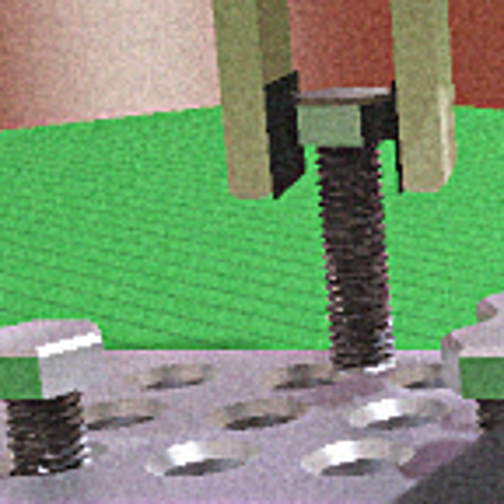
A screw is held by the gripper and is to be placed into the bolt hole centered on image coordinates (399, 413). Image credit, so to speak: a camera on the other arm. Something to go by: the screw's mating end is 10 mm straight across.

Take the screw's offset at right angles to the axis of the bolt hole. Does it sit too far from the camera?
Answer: Yes.
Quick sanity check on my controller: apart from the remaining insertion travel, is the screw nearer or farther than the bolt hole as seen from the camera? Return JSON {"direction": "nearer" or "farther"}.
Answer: {"direction": "farther"}
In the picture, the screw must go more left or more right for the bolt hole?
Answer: More right
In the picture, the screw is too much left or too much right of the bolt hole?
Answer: Too much left
